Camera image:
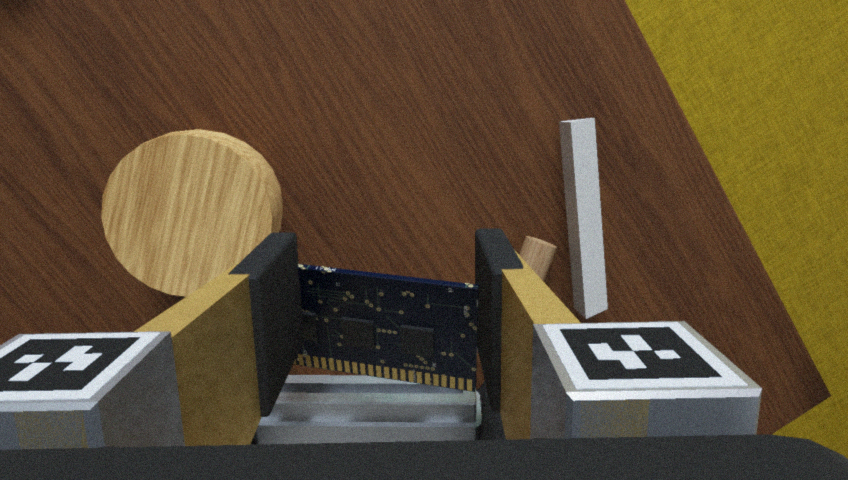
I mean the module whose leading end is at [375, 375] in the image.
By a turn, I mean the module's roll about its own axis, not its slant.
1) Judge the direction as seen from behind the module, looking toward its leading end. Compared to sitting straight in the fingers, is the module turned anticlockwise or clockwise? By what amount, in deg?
14° clockwise
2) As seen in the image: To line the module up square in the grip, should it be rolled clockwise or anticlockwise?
Anticlockwise
